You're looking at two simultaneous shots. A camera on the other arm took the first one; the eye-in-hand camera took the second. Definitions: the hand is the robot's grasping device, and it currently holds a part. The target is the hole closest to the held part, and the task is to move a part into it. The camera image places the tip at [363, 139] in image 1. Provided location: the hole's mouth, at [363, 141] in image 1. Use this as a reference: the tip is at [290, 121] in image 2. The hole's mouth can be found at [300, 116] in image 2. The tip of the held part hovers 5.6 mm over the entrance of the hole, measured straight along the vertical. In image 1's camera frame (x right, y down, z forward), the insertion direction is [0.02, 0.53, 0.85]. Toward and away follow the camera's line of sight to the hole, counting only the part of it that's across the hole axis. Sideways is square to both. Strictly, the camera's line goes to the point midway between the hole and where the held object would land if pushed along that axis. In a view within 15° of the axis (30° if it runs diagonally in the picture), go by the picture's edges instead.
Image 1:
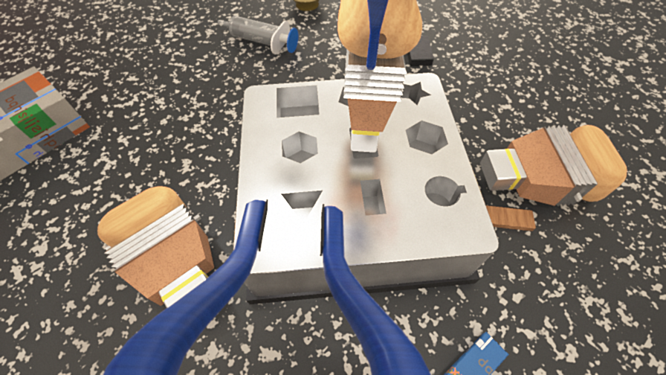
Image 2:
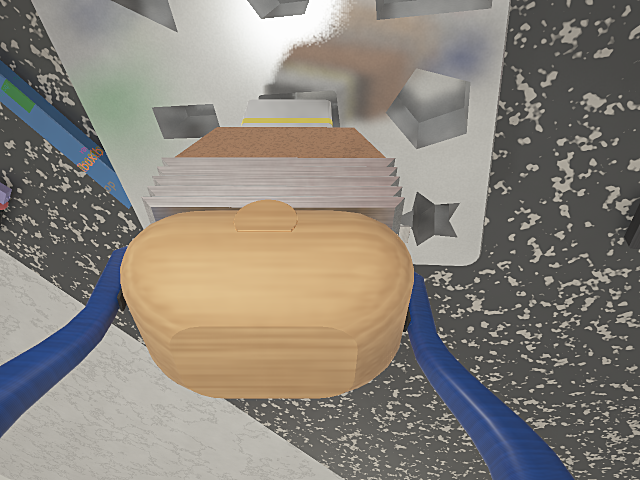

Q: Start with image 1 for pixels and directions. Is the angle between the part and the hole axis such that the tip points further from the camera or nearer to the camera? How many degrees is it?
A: 12° nearer
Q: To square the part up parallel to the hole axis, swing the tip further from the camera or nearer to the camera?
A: further
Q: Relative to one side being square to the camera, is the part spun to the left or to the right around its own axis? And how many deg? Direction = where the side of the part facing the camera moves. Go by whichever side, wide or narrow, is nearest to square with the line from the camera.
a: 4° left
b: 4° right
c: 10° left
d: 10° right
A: b
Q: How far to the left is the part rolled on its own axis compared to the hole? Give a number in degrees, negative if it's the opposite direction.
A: 9
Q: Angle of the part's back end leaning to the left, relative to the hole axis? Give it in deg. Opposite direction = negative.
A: -1
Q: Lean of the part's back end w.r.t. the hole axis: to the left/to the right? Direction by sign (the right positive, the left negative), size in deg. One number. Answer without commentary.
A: 1
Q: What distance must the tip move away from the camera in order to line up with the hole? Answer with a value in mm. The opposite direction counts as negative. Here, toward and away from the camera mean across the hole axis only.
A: 2
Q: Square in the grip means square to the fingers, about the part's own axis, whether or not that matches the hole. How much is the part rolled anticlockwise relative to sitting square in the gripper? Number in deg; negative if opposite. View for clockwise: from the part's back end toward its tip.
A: 7
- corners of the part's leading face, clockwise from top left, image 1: [352, 126], [374, 128], [375, 152], [351, 150]
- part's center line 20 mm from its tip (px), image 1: [366, 115]
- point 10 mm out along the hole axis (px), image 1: [364, 132]
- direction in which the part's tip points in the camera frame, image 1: [-0.04, 0.70, 0.72]
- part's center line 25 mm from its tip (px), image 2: [286, 159]
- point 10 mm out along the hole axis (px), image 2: [293, 128]
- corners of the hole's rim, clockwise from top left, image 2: [257, 95], [335, 90], [341, 138], [268, 140]
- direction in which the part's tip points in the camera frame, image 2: [0.00, -0.67, 0.74]
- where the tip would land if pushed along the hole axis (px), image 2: [294, 115]
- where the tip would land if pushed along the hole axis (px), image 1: [363, 144]
